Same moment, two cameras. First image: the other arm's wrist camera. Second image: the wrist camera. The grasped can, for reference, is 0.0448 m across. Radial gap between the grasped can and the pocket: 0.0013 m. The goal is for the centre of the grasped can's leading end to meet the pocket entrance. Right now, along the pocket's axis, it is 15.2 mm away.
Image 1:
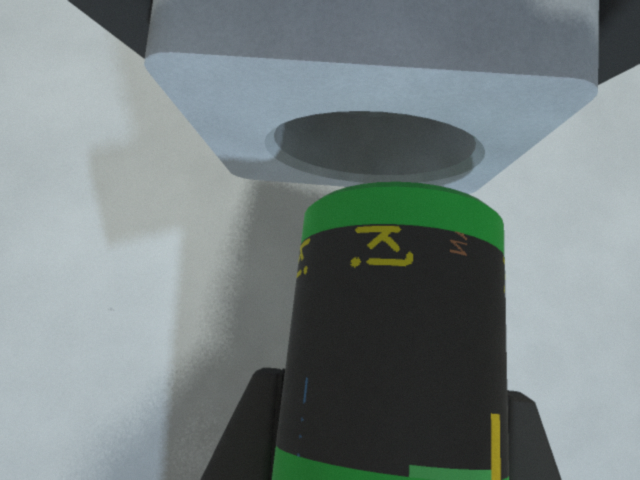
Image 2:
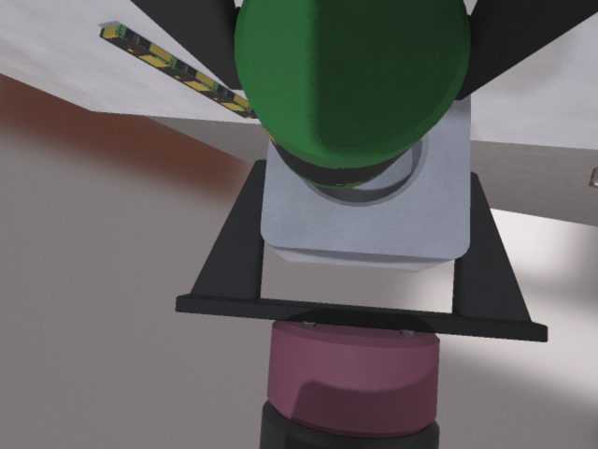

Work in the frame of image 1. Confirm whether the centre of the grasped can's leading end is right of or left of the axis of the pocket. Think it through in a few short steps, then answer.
Leading end at (400, 219), pocket at (371, 155)
Gap along the axis ≈ 15.2 mm
Pushed straight in, it lands at (404, 156)
Its miss has a component of 32.9 px right
Scale that way ≈ 4.23 px/mm
Offset = 32.9 / 4.23 = 7.8 mm
So: right

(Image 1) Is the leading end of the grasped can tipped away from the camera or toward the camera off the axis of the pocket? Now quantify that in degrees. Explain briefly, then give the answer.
If it were straight, the grasped can would be seen about 79° from end-on
It's seen about 69° from end-on
Its rear end leans 79 - 69 = 10° toward the camera, so its leading end points away from the camera
So: away, 10°

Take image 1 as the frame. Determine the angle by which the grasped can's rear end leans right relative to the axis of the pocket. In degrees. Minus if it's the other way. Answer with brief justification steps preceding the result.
Leading end at (400, 219)
50 mm back along its center line: (387, 452)
If it were straight, that would be at (385, 443)
The difference has a component of 0.7 px right
At about 4.85 px/mm, that's 0.7 / 4.85 = 0.1 mm
Its rear end leans asin(0.1 / 50) = 0° that way
So: 0

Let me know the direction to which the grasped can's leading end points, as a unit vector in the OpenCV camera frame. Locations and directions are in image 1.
[0.10, -0.95, 0.30]

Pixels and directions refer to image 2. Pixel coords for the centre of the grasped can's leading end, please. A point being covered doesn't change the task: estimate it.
(338, 122)

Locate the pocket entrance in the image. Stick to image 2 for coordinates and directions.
(357, 138)

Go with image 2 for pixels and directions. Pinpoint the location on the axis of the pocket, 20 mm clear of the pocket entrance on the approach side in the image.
(363, 114)

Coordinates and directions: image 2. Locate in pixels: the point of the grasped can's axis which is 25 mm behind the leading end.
(341, 99)

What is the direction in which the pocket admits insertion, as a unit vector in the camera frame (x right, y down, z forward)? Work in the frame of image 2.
[0.05, 0.19, 0.98]

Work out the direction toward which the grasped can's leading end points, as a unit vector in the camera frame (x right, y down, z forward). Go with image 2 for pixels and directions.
[0.05, 0.01, 1.00]

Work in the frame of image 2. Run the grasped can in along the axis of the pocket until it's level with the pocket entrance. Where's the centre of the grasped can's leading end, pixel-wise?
(336, 139)

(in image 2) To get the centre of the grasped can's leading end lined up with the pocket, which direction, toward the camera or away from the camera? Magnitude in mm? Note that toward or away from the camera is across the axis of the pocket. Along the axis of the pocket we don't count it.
away, 1.5 mm

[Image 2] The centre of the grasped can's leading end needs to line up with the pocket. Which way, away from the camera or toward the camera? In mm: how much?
away, 1.5 mm
